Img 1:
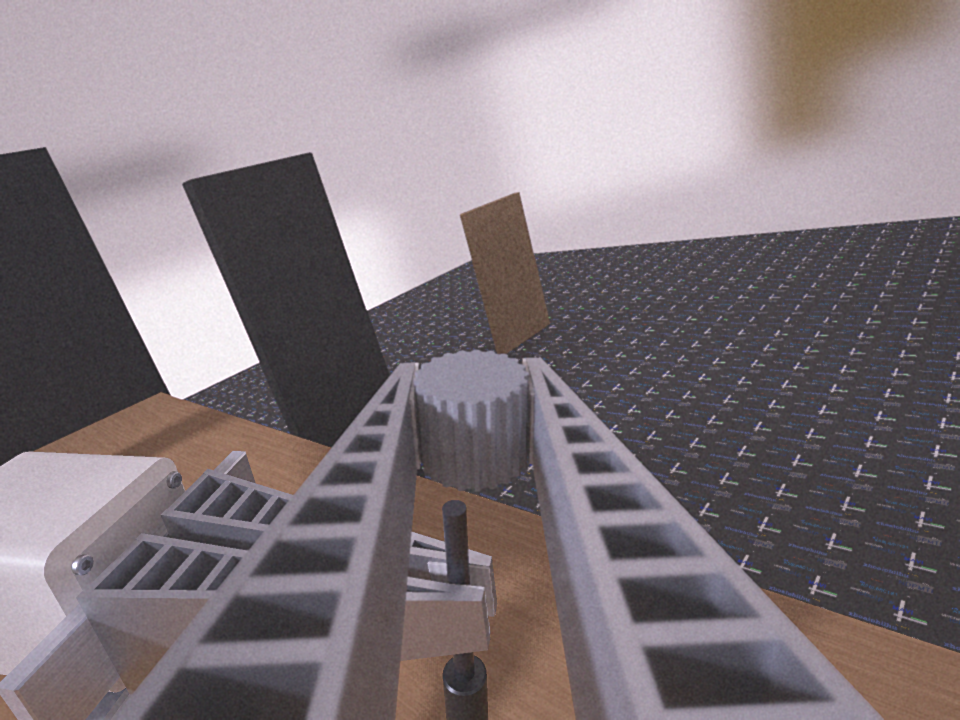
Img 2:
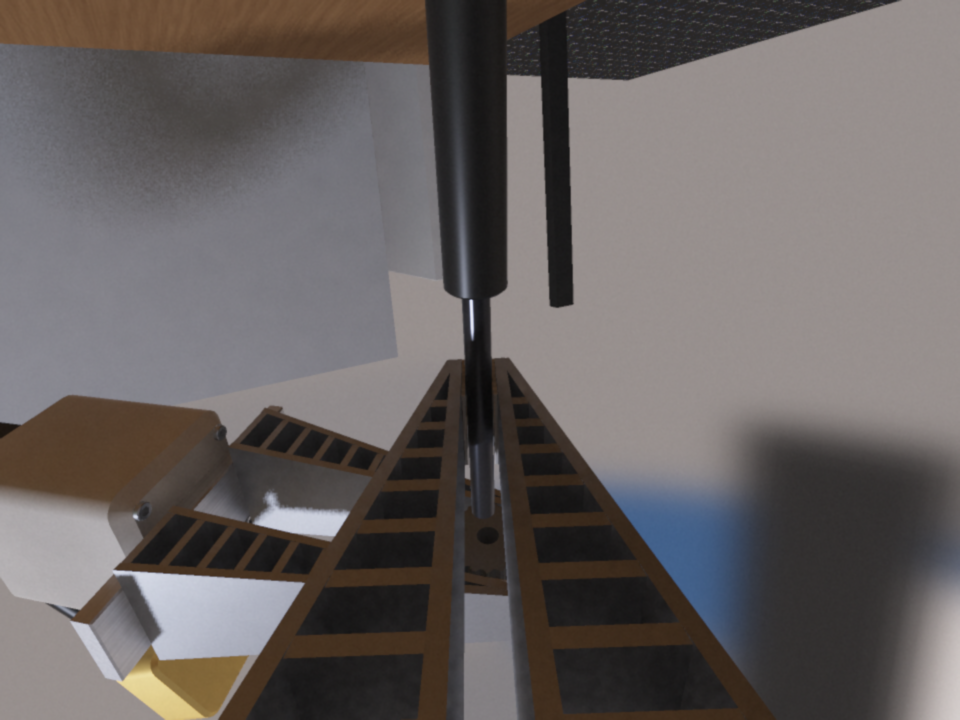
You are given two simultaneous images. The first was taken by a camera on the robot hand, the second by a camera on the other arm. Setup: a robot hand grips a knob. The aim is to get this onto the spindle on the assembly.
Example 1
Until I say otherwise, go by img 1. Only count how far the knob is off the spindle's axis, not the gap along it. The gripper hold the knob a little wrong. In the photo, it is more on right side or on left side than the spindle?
Right side

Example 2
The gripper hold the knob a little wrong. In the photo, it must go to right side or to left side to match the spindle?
Left side

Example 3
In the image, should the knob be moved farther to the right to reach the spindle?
No
